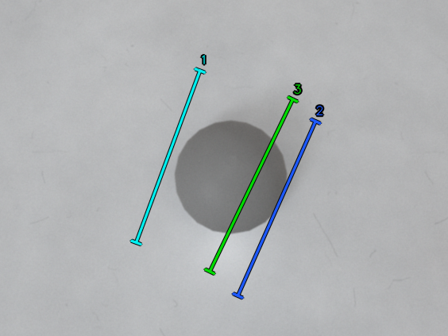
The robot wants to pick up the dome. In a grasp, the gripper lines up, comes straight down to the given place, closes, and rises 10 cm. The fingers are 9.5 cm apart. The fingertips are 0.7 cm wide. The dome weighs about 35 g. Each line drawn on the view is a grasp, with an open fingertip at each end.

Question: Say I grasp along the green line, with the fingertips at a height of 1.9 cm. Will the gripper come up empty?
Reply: Yes
